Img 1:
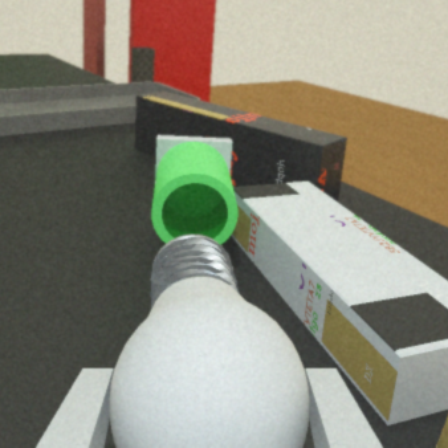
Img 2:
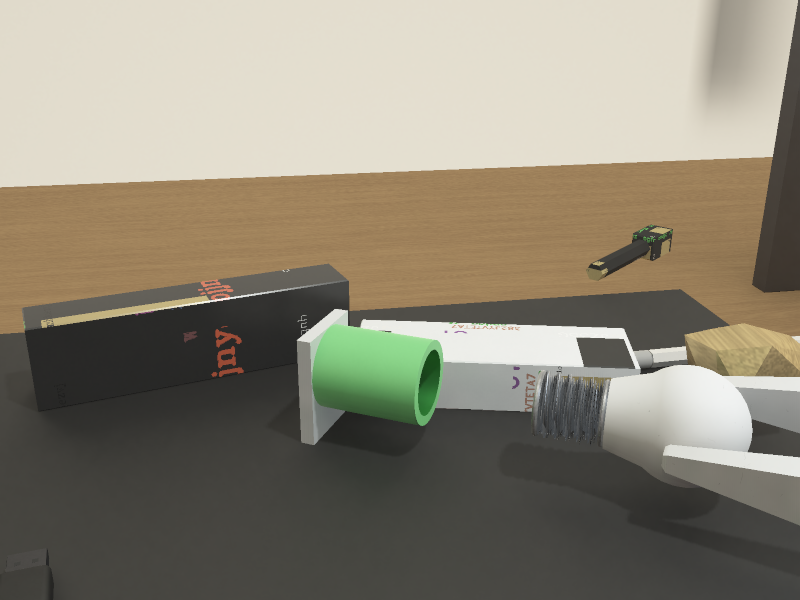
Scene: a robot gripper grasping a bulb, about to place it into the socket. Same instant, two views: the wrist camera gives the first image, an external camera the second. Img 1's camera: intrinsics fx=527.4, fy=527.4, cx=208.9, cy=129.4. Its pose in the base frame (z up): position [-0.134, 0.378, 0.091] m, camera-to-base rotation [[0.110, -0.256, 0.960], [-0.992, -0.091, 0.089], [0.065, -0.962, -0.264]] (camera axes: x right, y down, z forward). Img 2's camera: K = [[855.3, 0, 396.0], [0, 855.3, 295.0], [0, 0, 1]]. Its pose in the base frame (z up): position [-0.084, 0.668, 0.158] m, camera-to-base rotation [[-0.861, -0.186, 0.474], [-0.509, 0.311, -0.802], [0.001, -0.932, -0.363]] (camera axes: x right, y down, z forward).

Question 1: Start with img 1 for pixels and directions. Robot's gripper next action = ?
Swing the bulb's rear end 3° to the left, pivoting on its leading end. Shift the bulb 2.2 mm to the right and 1.1 mm away from the viewer. Then guide it straight in.
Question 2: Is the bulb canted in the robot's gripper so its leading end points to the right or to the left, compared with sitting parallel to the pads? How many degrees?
Left, 6°
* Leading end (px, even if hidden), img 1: (191,268)
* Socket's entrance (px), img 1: (194,214)
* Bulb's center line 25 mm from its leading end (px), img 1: (198,316)
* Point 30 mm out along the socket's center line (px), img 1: (197,250)
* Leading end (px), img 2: (536,402)
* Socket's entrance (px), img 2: (429,382)
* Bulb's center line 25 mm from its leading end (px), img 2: (604,413)
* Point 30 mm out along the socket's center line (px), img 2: (503,395)
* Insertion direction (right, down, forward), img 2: [-0.93, -0.13, 0.34]
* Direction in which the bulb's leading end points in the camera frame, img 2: [-0.95, -0.12, 0.29]
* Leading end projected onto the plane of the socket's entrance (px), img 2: (427,383)
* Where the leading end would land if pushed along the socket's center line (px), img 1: (189,211)
